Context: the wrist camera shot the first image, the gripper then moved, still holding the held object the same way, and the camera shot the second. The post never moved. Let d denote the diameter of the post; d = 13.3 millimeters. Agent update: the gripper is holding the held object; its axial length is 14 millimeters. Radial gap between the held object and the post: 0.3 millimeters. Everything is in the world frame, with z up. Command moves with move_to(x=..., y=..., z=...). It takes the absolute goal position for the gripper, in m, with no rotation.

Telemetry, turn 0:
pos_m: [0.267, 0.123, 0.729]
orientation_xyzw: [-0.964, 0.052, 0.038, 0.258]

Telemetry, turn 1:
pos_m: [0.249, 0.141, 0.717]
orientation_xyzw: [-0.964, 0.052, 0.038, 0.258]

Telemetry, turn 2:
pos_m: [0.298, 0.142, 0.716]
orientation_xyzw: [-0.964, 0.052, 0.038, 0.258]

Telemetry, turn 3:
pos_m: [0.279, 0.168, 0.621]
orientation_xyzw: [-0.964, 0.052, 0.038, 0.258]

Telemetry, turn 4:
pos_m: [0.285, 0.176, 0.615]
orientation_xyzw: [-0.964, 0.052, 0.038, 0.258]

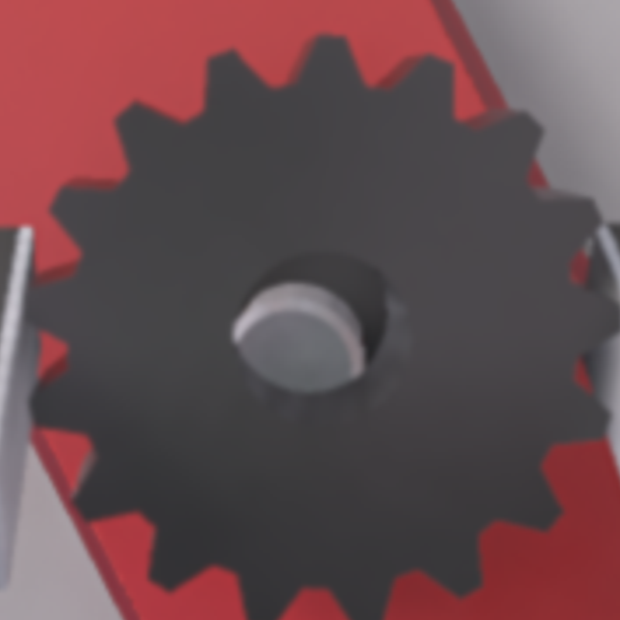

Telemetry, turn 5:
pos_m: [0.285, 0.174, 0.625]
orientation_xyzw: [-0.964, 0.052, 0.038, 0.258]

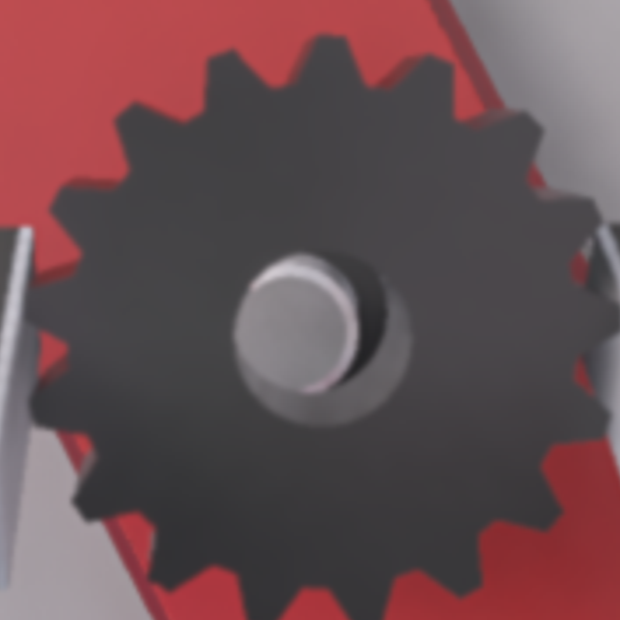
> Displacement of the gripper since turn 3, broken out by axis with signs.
[0.006, 0.006, 0.004]

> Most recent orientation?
[-0.964, 0.052, 0.038, 0.258]

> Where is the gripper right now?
[0.285, 0.174, 0.625]
